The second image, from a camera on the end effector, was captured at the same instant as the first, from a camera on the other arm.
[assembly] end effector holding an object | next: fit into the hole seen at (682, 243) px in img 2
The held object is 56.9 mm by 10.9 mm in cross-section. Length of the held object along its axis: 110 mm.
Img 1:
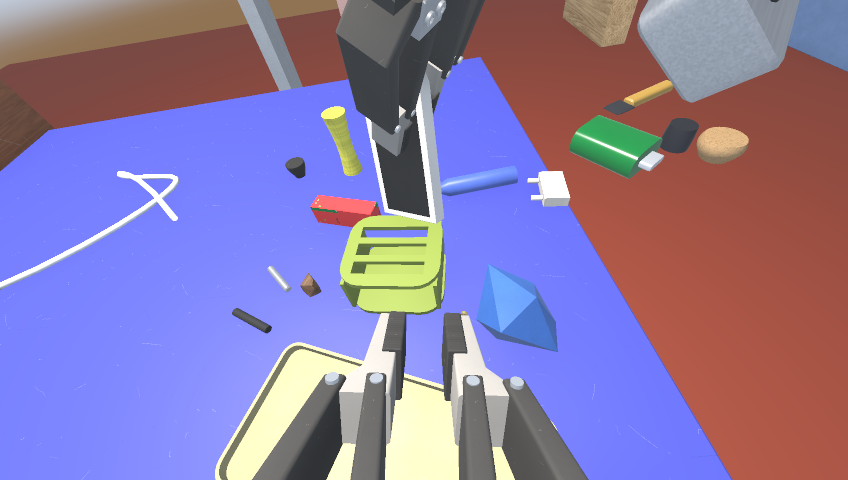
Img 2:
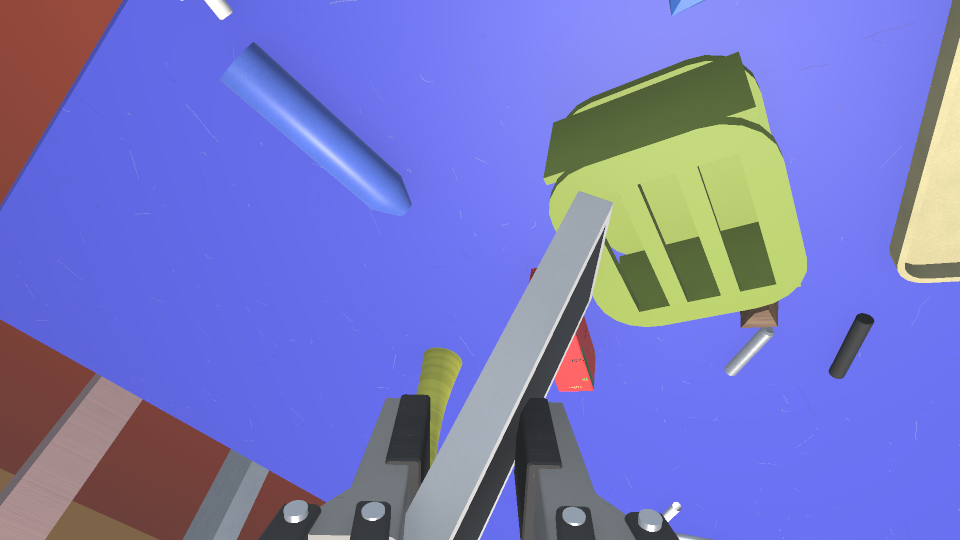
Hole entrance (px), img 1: (391, 249)
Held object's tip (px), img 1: (413, 215)
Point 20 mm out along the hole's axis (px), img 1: (386, 233)
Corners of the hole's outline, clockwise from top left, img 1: (358, 243), (426, 243), (425, 254), (355, 254)
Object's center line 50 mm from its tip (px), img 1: (403, 156)
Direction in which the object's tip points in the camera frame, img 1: [0.12, 0.87, 0.47]
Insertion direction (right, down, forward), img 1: [0.11, 0.64, 0.76]
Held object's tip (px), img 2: (586, 249)
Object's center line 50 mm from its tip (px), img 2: (523, 376)
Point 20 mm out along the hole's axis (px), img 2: (686, 285)
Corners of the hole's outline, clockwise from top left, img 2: (637, 184), (675, 173), (721, 295), (687, 302)
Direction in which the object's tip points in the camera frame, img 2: [0.46, -0.77, 0.45]
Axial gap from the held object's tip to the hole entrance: 11 mm
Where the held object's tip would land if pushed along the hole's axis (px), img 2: (588, 229)
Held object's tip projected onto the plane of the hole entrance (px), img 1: (414, 224)
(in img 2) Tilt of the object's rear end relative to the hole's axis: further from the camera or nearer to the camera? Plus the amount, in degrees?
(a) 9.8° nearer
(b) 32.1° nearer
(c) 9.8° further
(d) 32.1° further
c
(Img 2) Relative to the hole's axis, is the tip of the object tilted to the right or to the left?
Right
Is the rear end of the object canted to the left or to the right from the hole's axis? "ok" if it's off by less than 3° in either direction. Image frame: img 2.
Left
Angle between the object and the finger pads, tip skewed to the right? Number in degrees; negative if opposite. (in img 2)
26.0
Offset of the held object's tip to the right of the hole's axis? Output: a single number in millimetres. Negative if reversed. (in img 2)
-31
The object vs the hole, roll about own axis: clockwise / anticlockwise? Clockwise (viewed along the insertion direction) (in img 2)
Clockwise
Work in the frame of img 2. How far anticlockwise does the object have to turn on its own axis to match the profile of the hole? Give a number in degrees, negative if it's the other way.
30.5
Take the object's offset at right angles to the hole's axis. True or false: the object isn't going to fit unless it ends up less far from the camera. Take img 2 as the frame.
False
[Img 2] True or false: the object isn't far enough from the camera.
True
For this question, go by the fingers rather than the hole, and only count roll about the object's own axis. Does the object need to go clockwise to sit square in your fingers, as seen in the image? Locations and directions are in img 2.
Yes
